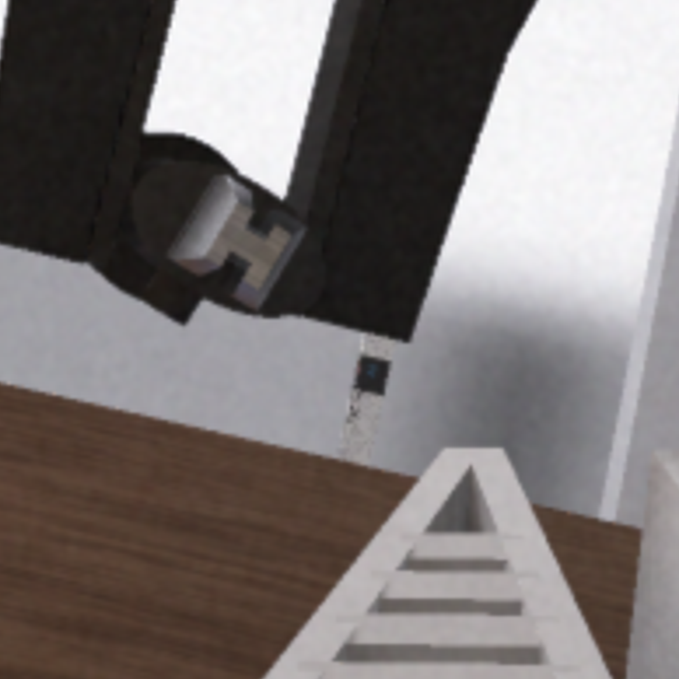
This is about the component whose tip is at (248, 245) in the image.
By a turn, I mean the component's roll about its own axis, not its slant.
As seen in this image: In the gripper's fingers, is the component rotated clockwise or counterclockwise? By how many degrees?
Clockwise, 17.3 deg
